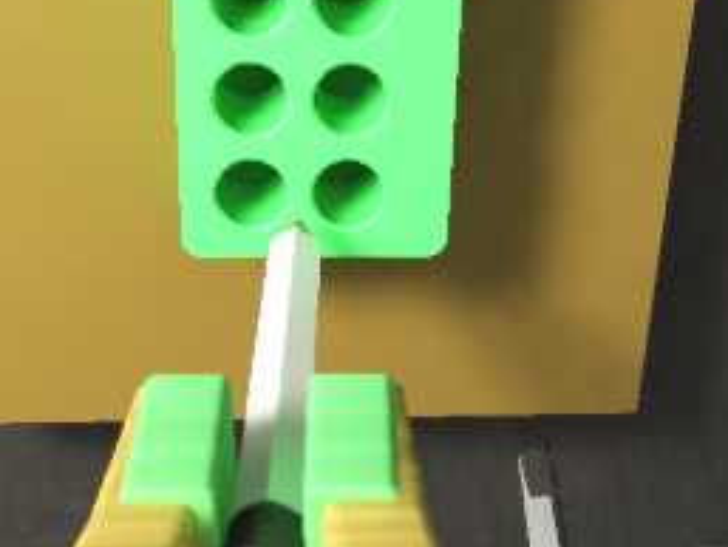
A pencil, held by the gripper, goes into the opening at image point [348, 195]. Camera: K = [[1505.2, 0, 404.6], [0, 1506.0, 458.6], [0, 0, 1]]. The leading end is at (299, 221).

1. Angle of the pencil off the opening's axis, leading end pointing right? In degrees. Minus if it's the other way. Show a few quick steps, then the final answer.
Leading end at (299, 221)
50 mm back along its center line: (288, 327)
If it were straight, that would be at (314, 345)
The difference has a component of 22.1 px left
At about 6.38 px/mm, that's 22.1 / 6.38 = 3.5 mm
Its tail end leans asin(3.5 / 50) = 4° that way, so its leading end points right
Answer: +4
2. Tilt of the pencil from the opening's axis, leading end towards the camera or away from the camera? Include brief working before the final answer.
If it were straight, the pencil would be seen about 23° from end-on
It's seen about 19° from end-on
Its tail end leans 23 - 19 = 4° towards the camera, so its leading end points away from the camera
Answer: away
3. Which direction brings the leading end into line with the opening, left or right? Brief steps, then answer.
Leading end at (299, 221), opening at (348, 195)
Gap along the axis ≈ 3.2 mm
Pushed straight in, it lands at (298, 215)
Its miss has a component of 52.9 px left
Scale that way ≈ 5.35 px/mm
Offset = 52.9 / 5.35 = 9.9 mm
Answer: right
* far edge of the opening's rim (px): (353, 227)
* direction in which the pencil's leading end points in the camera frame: [-0.03, -0.47, 0.88]
